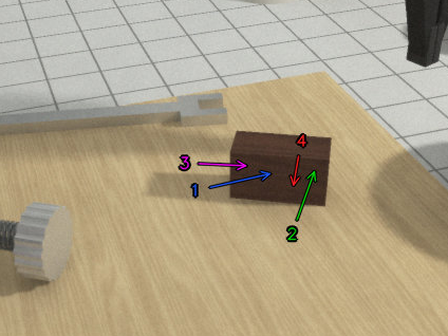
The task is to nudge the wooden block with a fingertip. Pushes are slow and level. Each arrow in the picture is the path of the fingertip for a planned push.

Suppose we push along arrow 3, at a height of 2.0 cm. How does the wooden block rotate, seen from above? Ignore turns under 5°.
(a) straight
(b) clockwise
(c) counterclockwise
a
